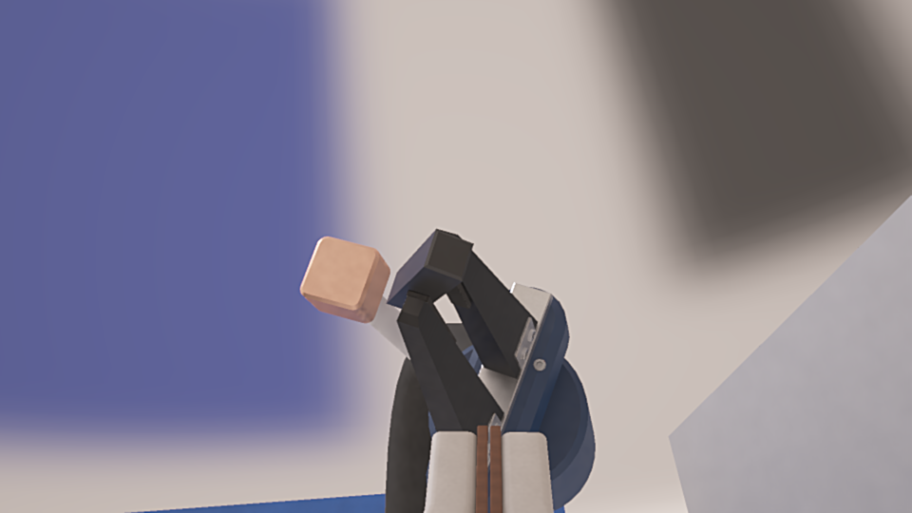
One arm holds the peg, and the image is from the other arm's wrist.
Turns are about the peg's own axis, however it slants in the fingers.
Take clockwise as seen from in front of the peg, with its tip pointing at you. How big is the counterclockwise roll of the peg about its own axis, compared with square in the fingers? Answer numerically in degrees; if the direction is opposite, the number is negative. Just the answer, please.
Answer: +5
